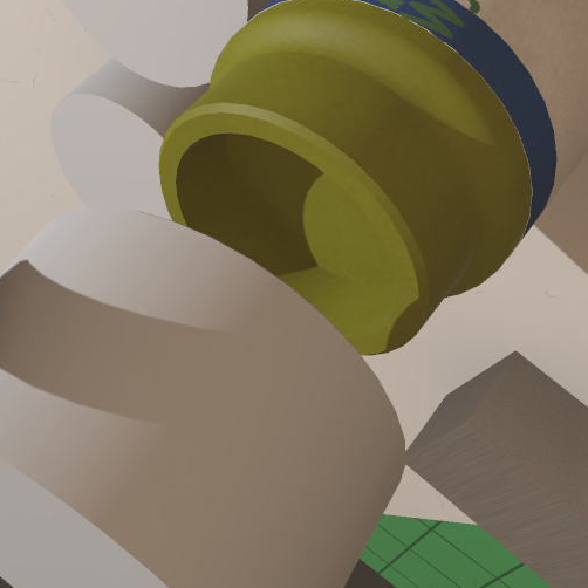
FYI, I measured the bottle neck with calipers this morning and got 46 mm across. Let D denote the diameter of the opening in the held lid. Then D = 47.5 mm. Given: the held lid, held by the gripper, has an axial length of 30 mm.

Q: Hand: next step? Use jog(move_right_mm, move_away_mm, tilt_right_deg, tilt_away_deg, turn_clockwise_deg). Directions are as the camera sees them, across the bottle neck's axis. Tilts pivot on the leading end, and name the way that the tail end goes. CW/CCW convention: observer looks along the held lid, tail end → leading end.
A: jog(-3.9, 10.3, -5, 3, 0)
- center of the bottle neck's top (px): (277, 242)
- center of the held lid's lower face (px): (202, 368)
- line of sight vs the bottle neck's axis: 57°
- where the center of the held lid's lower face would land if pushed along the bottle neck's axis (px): (328, 229)
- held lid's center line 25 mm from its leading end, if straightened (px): (62, 525)
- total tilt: 6°
